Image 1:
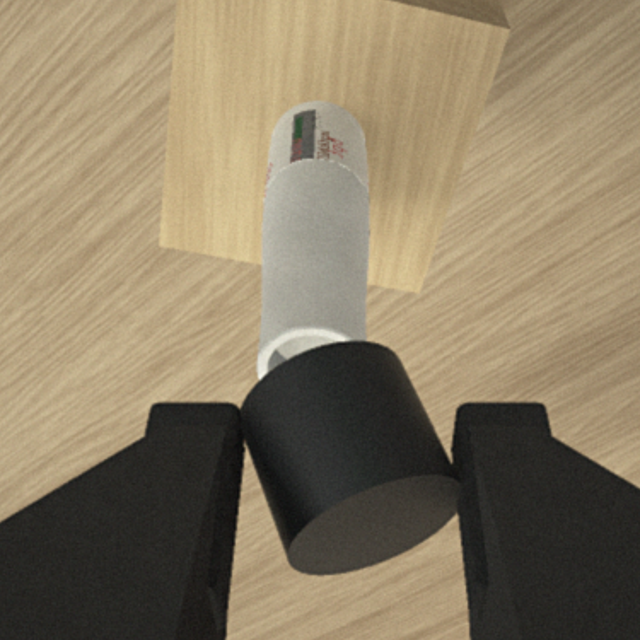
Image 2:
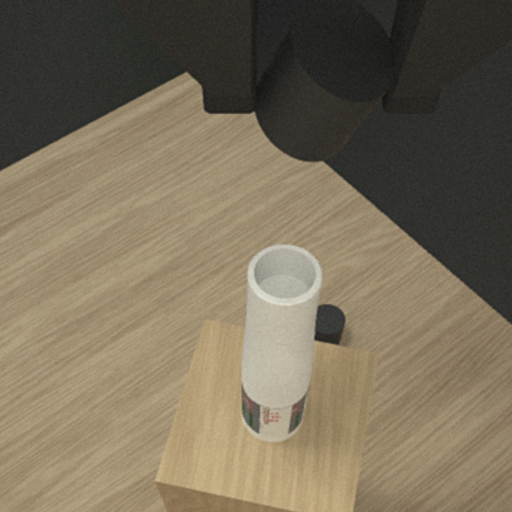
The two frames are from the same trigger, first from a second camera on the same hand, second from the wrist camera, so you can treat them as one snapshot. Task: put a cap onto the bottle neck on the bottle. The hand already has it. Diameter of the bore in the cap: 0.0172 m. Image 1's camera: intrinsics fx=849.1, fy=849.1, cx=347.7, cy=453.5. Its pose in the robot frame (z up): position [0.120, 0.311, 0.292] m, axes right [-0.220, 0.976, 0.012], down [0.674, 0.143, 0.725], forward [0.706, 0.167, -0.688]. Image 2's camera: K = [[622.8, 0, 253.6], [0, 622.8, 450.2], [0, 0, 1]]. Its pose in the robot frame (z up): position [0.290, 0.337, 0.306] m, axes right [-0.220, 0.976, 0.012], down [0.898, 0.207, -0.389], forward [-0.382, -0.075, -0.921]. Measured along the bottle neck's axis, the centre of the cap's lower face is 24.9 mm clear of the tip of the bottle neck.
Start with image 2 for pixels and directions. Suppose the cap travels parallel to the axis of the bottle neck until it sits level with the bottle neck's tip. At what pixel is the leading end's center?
(292, 210)
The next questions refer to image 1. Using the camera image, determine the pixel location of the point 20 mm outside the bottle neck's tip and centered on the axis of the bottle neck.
(309, 470)
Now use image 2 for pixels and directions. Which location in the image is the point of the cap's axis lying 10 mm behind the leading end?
(324, 79)
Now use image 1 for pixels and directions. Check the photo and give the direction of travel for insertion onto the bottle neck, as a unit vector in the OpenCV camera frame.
[-0.01, -0.73, 0.69]
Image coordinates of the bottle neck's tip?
(312, 371)
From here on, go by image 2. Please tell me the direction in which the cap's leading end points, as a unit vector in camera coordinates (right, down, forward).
[-0.35, 0.15, 0.93]
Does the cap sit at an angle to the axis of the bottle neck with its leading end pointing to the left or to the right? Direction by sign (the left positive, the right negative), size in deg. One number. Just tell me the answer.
21
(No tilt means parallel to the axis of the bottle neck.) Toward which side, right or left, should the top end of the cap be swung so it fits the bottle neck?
left
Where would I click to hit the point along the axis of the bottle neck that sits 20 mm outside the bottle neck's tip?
(291, 204)
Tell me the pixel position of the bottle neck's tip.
(284, 273)
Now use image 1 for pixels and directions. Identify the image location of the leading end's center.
(321, 396)
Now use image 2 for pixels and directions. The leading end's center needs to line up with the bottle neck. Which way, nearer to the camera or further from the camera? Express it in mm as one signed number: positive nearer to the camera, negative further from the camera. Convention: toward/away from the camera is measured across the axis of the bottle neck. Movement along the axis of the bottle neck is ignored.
18
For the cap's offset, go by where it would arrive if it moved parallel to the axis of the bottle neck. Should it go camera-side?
Yes.
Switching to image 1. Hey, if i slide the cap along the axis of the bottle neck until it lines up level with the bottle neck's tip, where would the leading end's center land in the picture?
(323, 270)
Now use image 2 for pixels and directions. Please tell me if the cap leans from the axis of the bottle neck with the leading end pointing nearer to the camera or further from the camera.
Further
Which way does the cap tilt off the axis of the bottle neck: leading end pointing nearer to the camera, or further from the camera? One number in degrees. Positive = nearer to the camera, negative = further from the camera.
-12
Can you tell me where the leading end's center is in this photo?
(300, 115)
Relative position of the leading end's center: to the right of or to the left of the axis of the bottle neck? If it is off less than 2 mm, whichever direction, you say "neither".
neither
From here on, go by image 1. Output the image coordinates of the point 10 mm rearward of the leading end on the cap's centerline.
(352, 469)
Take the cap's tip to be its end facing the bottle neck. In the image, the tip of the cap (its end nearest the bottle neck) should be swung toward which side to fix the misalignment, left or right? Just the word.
right
